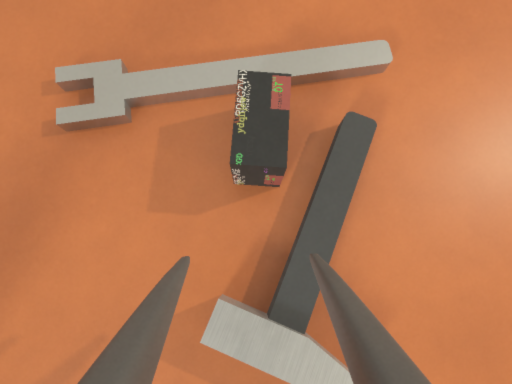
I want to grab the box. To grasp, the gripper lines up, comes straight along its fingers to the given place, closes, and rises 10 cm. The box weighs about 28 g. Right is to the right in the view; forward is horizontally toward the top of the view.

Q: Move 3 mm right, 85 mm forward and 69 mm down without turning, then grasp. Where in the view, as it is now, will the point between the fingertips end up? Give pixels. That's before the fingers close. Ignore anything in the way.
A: (254, 136)

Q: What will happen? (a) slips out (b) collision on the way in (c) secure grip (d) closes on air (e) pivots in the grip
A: c
